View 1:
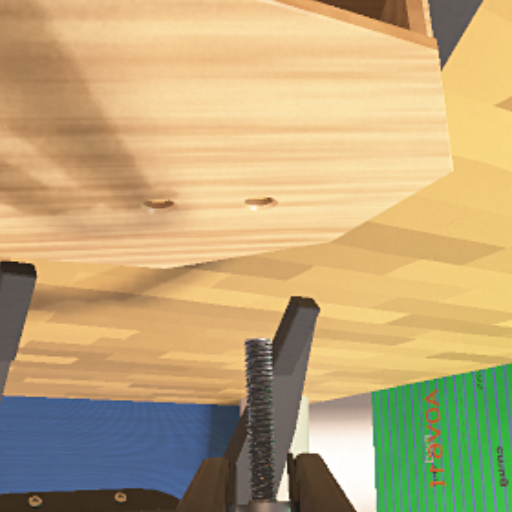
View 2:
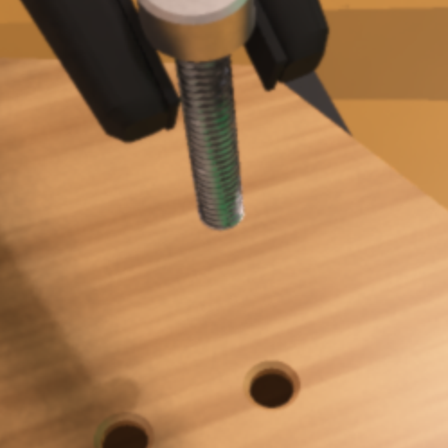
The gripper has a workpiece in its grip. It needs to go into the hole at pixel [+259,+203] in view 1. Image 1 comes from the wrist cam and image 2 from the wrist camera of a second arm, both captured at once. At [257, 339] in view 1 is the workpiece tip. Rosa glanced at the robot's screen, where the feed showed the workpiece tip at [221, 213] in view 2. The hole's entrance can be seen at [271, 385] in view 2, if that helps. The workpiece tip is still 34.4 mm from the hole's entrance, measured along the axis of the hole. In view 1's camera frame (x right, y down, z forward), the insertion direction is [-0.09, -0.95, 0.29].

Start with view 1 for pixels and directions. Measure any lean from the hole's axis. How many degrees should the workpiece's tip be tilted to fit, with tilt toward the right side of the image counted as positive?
-2.2°
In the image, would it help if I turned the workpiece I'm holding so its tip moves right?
No
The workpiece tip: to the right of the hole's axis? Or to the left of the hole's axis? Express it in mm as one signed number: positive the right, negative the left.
-2.6
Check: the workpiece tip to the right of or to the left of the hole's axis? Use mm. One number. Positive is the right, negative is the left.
-2.6
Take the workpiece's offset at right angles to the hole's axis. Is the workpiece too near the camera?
Yes
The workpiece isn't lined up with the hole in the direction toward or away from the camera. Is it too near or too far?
Too near
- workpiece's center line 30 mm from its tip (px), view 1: [262, 487]
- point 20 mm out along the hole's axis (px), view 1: [265, 284]
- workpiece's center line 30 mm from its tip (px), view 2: [200, 40]
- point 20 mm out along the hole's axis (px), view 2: [272, 317]
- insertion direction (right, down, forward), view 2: [-0.08, 0.51, 0.86]
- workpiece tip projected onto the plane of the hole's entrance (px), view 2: [229, 346]
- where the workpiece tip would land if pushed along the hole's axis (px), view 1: [247, 189]
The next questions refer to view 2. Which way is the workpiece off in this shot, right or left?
It's off to the left.
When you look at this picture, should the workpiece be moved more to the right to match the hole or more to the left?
right
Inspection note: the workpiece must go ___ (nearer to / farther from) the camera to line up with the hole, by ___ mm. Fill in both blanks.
Nearer to, 7.1 mm
